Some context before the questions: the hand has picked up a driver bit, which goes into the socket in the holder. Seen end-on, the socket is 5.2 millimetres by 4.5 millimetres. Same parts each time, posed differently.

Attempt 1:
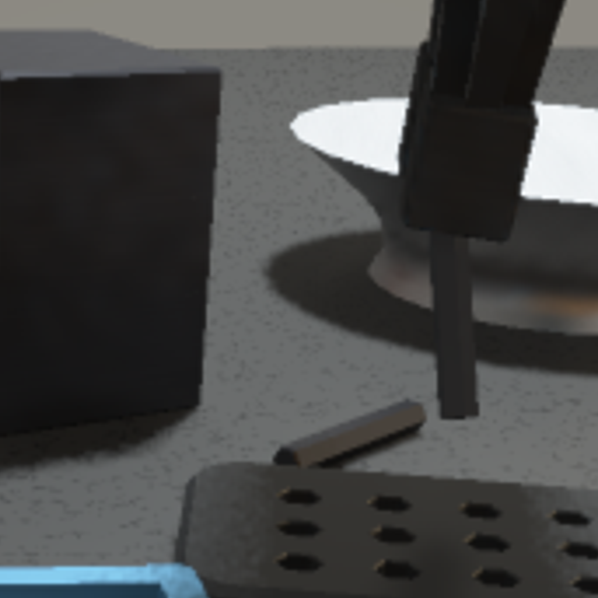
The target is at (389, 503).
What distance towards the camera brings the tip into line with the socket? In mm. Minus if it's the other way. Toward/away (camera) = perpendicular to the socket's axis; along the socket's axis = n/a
7.5
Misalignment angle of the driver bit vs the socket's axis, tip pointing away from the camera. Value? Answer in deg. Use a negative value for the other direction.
-17
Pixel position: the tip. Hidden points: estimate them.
(459, 419)
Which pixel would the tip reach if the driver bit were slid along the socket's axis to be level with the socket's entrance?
(450, 488)

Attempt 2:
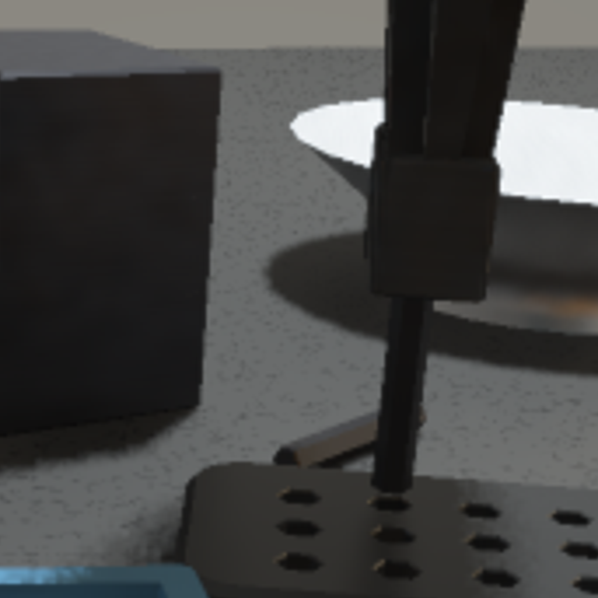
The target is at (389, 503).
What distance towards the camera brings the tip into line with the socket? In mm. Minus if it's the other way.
0.0
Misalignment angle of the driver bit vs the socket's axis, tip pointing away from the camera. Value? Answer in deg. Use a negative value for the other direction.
0
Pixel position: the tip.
(391, 488)
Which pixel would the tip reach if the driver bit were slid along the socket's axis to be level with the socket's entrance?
(389, 503)

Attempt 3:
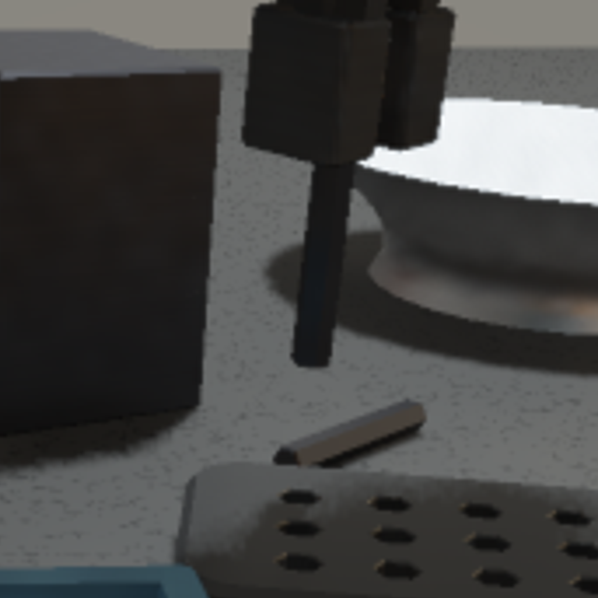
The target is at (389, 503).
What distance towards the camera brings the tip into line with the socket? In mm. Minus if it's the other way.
3.3
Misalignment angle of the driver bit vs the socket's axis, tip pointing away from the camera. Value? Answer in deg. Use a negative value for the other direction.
2
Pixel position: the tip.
(310, 363)
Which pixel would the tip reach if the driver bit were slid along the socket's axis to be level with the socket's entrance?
(299, 485)

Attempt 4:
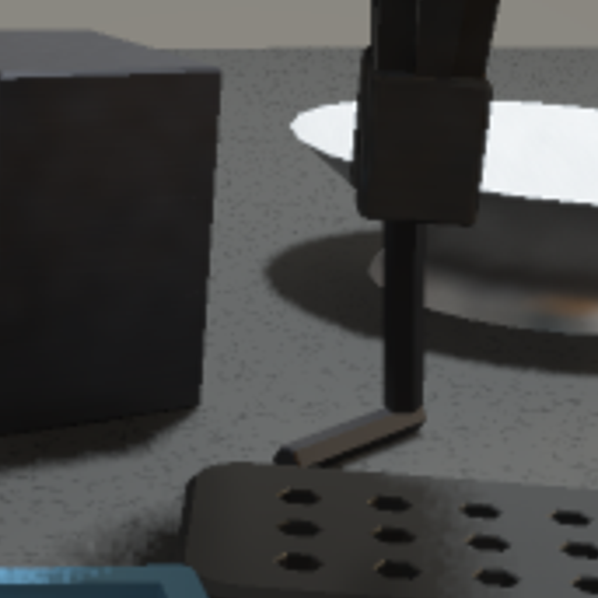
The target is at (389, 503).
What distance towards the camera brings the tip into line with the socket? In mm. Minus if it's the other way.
4.3
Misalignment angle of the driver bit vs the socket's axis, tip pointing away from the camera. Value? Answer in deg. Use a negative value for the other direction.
11
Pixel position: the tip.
(402, 406)
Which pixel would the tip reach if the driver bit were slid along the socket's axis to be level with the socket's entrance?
(393, 491)

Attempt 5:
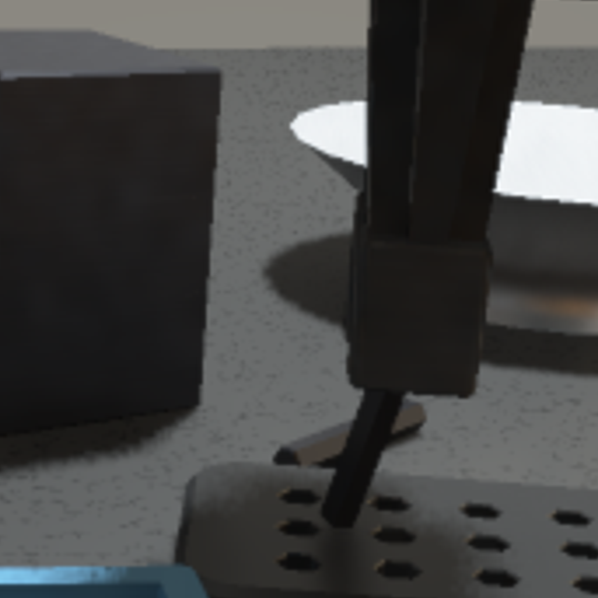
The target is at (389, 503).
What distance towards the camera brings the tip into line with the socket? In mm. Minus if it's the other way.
-8.2
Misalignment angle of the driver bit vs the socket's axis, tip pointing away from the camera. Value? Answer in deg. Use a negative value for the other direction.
26
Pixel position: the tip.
(338, 515)
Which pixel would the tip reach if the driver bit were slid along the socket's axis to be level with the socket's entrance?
(337, 523)

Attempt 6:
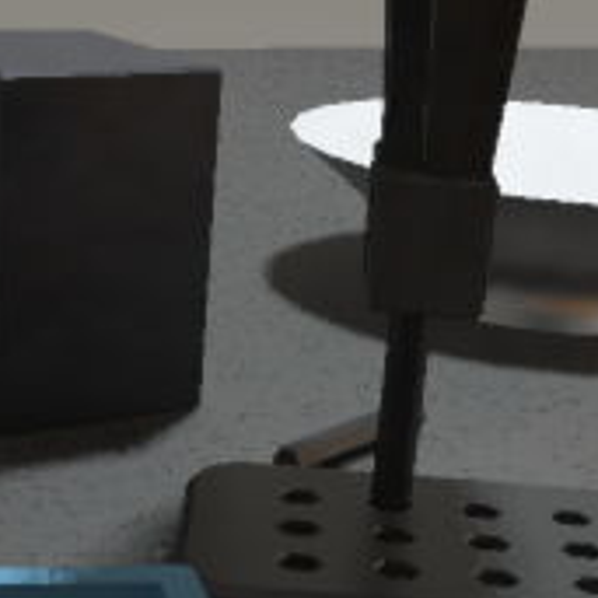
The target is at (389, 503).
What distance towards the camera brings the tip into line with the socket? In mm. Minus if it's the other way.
0.0
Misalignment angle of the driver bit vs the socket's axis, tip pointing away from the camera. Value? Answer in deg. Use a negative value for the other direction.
0
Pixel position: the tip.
(390, 502)
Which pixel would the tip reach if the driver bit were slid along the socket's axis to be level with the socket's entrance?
(389, 503)

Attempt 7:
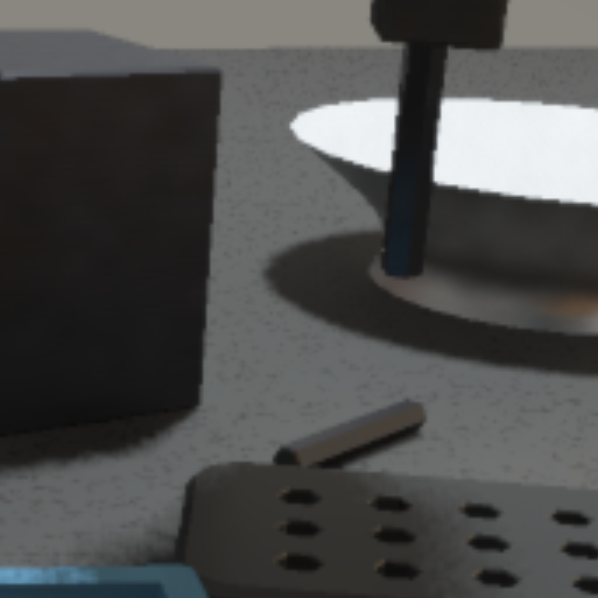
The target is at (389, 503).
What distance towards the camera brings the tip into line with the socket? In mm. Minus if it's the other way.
-0.2
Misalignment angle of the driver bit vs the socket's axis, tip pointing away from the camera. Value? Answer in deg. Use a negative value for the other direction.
3
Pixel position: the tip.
(400, 273)
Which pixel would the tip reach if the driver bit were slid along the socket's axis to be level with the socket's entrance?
(375, 502)

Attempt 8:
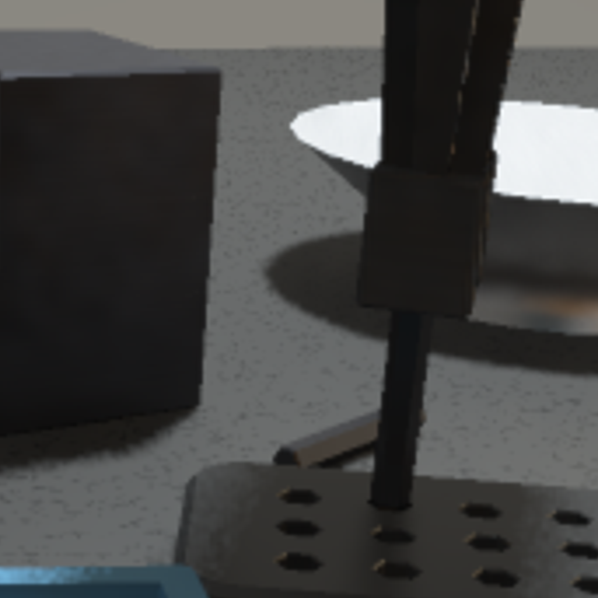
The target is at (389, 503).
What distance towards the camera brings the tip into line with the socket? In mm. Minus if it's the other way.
0.1
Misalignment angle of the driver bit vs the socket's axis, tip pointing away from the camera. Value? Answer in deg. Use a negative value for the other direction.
0
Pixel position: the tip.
(389, 502)
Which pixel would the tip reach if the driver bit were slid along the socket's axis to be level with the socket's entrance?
(389, 503)
